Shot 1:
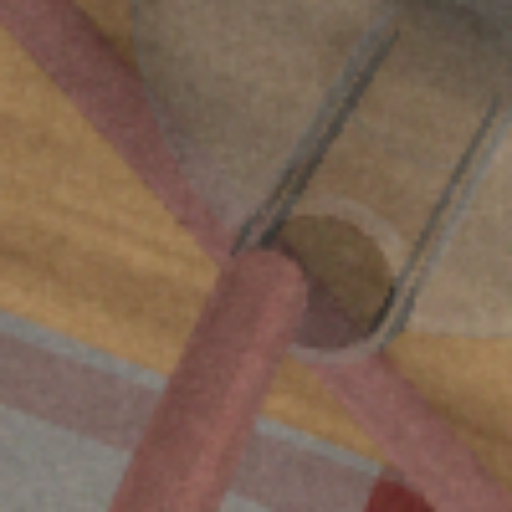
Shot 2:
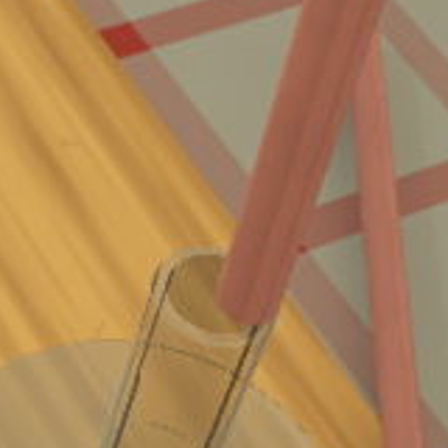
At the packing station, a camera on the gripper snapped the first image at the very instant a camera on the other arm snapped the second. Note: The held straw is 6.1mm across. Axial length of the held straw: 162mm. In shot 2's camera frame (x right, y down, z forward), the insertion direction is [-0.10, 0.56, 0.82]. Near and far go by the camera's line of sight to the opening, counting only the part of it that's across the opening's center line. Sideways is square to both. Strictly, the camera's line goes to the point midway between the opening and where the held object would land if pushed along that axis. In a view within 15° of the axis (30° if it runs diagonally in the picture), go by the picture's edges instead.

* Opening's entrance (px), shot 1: (320, 283)
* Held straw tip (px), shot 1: (262, 291)
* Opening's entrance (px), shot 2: (216, 293)
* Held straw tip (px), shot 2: (247, 301)
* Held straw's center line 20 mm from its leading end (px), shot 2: (297, 143)
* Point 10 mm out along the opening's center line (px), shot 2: (242, 224)
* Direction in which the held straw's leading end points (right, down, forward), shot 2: [-0.08, 0.60, 0.79]
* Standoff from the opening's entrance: 2.1 mm
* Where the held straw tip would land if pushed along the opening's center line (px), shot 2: (241, 314)
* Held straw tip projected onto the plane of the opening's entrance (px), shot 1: (270, 276)

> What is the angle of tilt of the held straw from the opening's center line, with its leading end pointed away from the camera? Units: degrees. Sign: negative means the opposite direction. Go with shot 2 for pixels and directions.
-2

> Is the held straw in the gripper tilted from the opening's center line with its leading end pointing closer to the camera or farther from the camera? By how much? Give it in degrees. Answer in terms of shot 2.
2° closer

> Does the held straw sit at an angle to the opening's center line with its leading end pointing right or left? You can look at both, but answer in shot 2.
Right

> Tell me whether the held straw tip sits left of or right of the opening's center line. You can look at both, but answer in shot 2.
Right

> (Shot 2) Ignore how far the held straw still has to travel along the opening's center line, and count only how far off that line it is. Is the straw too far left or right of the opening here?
right

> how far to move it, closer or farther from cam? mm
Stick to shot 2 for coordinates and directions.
farther, 1.5 mm

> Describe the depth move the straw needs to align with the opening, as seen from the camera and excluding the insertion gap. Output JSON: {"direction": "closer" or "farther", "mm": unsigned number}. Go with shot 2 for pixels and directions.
{"direction": "farther", "mm": 1.5}
